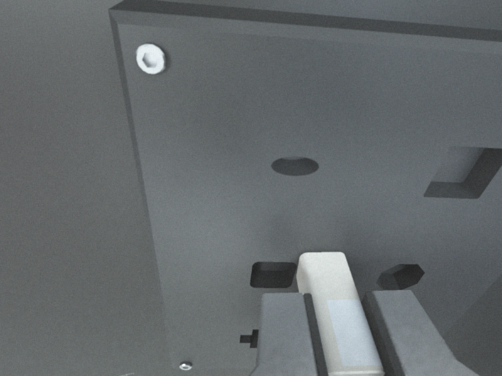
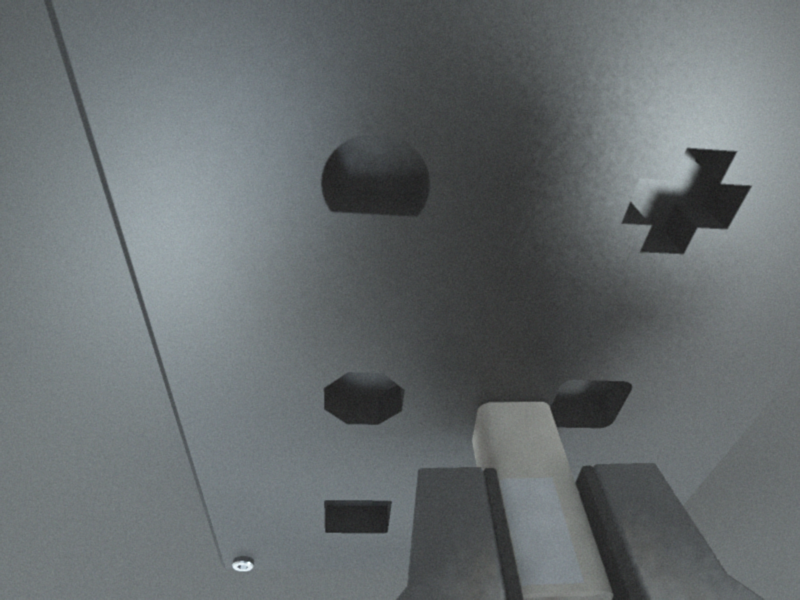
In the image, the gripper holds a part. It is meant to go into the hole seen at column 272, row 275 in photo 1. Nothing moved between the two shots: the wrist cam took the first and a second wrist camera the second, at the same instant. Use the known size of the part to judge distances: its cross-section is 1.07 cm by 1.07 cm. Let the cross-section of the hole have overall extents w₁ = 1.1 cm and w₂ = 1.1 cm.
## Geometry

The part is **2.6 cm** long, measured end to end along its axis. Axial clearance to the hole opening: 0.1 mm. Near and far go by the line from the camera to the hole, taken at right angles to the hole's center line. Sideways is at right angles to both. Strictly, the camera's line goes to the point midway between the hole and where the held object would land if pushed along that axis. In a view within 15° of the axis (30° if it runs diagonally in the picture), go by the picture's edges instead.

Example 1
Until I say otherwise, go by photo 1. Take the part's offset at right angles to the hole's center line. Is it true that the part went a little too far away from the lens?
No
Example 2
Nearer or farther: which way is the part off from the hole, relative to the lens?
Nearer
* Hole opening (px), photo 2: (587, 405)
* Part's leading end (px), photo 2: (509, 423)
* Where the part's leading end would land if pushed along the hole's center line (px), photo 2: (509, 422)
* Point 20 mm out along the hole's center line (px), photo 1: (281, 359)
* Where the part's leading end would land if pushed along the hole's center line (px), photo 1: (319, 265)
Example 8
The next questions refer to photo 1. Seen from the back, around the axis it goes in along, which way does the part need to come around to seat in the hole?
Clockwise
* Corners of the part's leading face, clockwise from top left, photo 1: (300, 251), (345, 250), (337, 278), (295, 279)
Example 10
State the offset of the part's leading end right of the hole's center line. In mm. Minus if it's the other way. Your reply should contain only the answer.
12
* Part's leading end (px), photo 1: (319, 265)
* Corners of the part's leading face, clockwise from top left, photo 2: (478, 401), (551, 400), (537, 443), (470, 445)
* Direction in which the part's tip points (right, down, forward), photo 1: [-0.04, -0.63, 0.78]
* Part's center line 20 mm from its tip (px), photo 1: (340, 349)
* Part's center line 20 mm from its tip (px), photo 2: (543, 557)
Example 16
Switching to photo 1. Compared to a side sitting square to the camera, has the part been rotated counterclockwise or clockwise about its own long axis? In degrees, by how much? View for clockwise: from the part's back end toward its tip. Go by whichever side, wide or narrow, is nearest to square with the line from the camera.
Clockwise, 17°
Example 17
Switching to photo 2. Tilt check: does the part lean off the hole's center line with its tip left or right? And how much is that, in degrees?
0°
